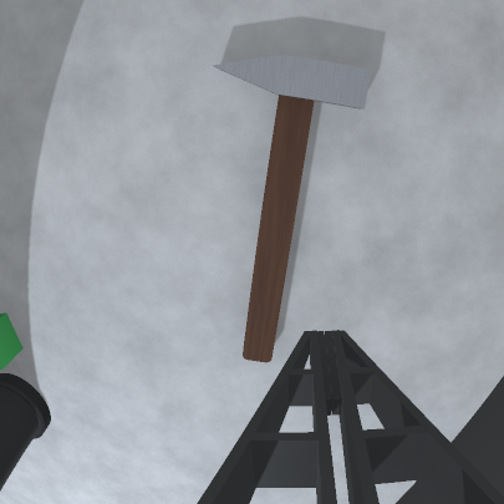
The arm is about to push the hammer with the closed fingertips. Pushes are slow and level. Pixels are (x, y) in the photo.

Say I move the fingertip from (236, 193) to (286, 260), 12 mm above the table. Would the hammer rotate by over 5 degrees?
Yes
